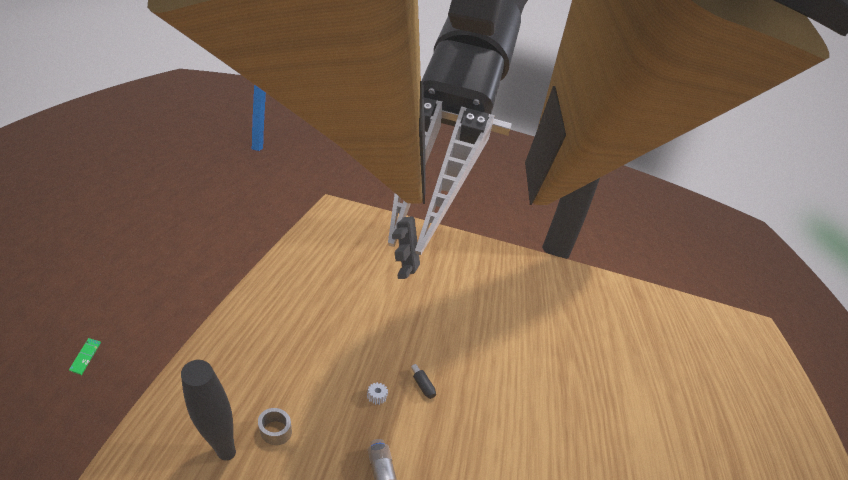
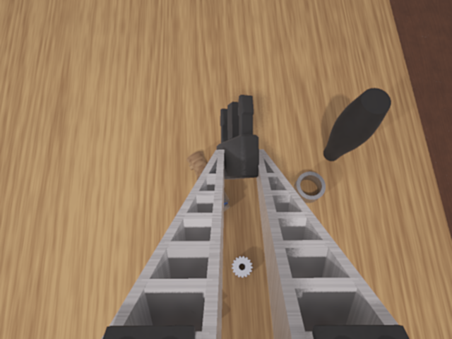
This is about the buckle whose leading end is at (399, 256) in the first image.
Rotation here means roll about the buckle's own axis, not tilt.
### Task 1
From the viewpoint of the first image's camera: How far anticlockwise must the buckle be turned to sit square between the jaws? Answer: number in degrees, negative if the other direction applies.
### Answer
-20.8

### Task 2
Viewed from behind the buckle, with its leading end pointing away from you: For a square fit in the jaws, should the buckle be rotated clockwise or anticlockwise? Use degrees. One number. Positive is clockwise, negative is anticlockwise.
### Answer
-20.8

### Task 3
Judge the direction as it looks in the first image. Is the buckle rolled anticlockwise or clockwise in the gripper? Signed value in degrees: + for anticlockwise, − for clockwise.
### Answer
20.8
